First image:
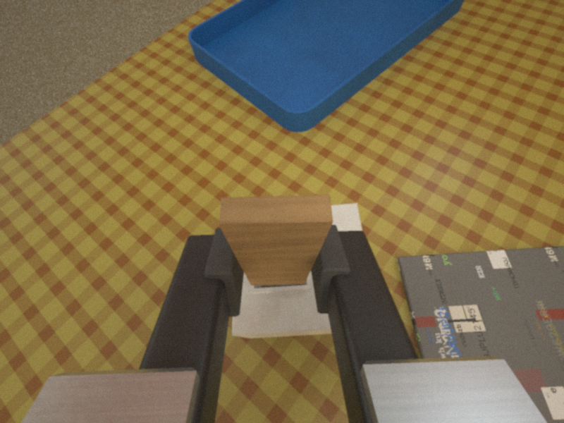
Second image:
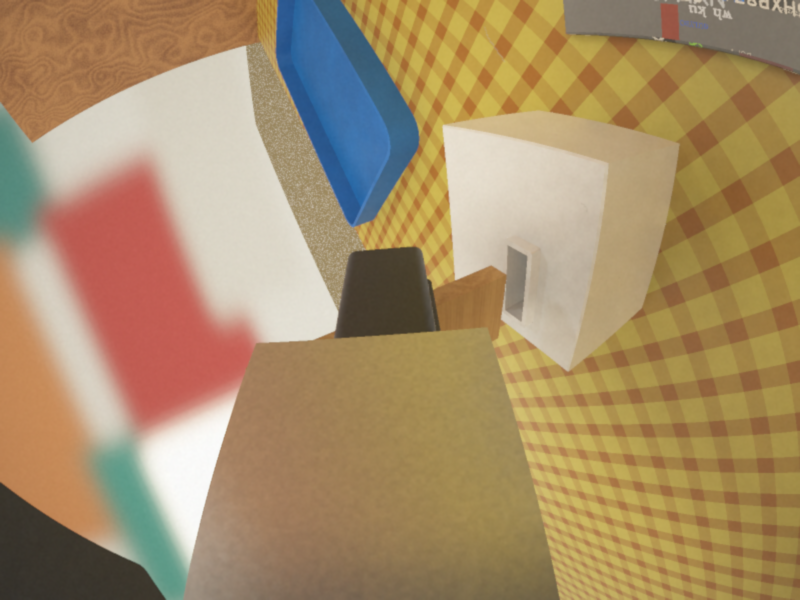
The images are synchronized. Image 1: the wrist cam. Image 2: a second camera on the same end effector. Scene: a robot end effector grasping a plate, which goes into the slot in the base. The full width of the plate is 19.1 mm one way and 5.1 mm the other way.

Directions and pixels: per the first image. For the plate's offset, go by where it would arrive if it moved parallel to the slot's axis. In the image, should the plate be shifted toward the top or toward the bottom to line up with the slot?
Toward the top
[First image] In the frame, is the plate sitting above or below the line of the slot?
Below
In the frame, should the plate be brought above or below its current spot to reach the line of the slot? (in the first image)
Above
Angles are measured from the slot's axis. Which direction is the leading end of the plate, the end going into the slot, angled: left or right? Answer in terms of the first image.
left
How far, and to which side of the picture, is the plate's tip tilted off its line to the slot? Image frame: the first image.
3.9° to the left
